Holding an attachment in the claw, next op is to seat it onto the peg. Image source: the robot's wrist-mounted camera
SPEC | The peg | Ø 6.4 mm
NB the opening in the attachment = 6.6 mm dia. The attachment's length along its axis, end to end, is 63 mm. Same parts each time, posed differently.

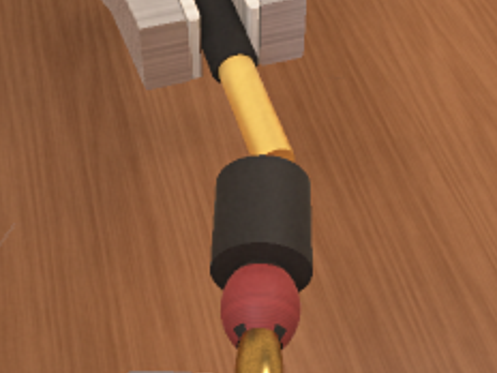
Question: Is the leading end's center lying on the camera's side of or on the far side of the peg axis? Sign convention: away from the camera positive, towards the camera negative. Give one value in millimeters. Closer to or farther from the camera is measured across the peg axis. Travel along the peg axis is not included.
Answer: -2.2
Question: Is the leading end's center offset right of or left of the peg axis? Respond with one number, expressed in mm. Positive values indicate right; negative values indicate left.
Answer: -2.9
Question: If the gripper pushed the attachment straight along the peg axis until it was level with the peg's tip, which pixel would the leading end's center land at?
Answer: (254,162)
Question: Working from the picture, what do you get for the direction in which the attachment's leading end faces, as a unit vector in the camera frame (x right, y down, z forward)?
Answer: [0.02, -0.65, 0.76]

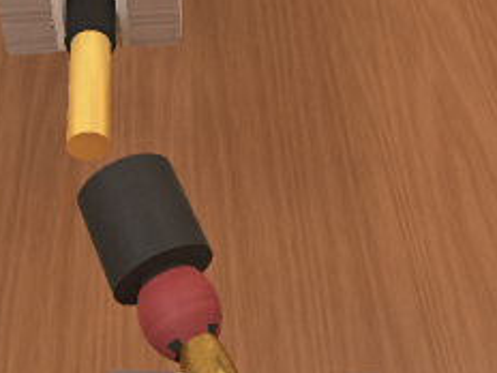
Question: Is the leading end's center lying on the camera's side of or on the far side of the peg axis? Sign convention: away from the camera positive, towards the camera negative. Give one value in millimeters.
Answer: 0.2
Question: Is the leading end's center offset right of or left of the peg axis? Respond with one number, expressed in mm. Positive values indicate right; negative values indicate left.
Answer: 5.1
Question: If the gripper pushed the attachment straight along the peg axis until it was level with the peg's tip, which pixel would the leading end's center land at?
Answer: (123,146)
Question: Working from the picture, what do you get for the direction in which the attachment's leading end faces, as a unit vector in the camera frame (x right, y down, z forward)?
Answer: [-0.43, -0.70, 0.57]

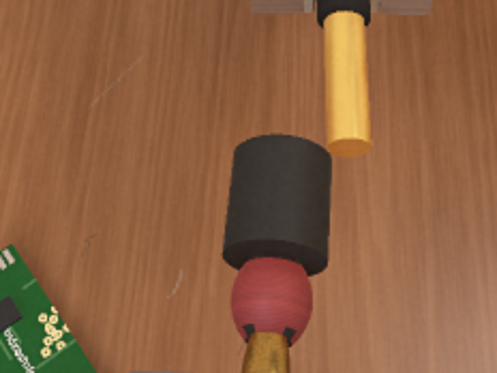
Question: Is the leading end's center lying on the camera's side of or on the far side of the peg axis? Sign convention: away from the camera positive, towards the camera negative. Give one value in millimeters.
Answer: -1.1
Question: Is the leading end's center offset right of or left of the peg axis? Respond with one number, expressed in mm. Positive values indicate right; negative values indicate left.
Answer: -9.5
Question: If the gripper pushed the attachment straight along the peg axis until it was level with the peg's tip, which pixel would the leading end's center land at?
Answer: (282,145)
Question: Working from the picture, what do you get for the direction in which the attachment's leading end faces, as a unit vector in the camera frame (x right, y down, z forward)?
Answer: [0.09, -0.80, 0.59]

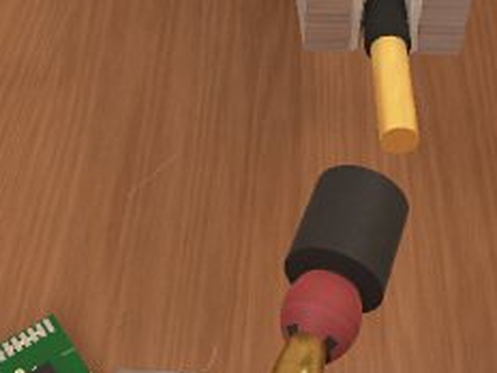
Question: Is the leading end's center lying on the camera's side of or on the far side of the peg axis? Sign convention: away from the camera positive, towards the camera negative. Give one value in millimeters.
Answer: -5.5
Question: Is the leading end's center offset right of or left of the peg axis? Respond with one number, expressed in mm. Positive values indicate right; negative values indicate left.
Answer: -6.6
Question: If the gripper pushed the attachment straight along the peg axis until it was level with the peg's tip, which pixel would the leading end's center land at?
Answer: (356,121)
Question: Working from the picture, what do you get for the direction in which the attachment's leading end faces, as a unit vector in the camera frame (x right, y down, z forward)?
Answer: [0.35, -0.61, 0.71]
